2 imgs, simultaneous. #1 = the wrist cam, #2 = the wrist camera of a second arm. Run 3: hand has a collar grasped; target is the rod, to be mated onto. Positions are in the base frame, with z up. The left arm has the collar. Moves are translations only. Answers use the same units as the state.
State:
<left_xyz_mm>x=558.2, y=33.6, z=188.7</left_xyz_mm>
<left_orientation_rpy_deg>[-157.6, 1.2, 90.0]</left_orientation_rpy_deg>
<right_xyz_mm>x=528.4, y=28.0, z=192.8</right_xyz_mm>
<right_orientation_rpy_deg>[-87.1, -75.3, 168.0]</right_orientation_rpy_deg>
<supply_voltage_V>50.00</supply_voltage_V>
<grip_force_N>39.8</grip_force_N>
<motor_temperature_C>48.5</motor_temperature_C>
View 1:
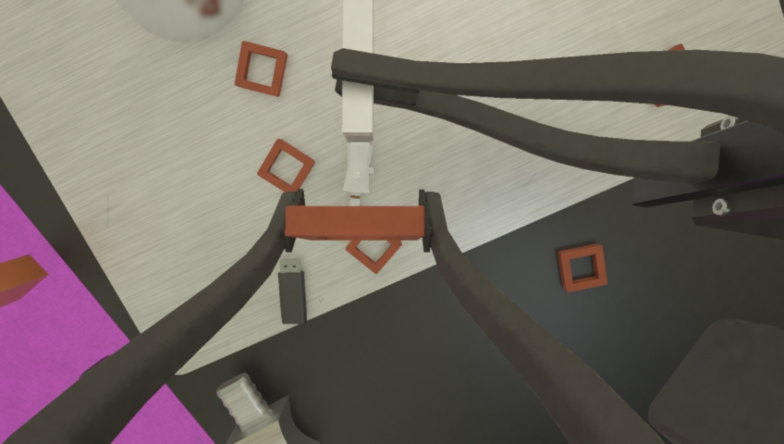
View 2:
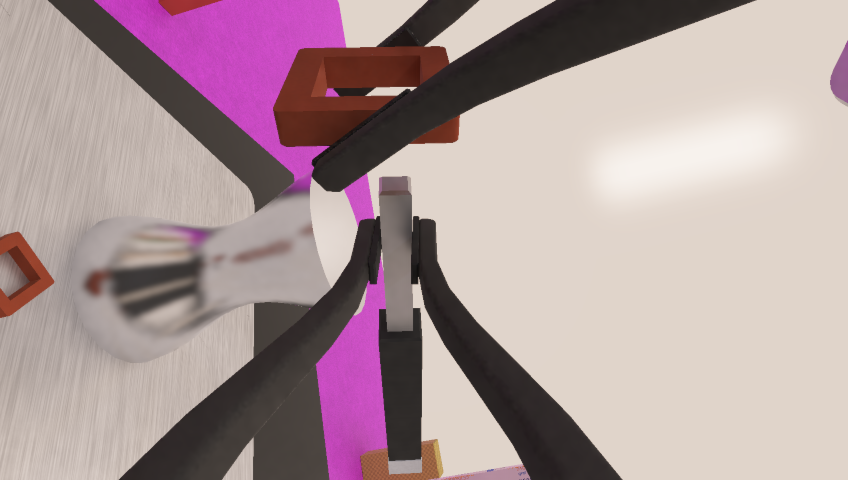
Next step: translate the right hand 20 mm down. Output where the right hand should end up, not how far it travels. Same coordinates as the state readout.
x=528.4, y=28.0, z=172.8
